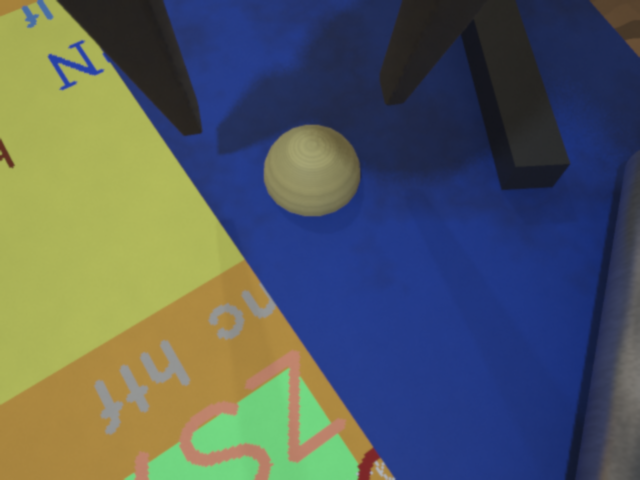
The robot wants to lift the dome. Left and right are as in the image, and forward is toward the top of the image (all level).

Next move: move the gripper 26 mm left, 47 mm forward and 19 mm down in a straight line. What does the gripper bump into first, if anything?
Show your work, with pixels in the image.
Path of the gripper's tip: [292, 104] to [233, 46]
Height above the table: 28 mm to 9 mm
Nothing is in the way.
Answer: Nothing
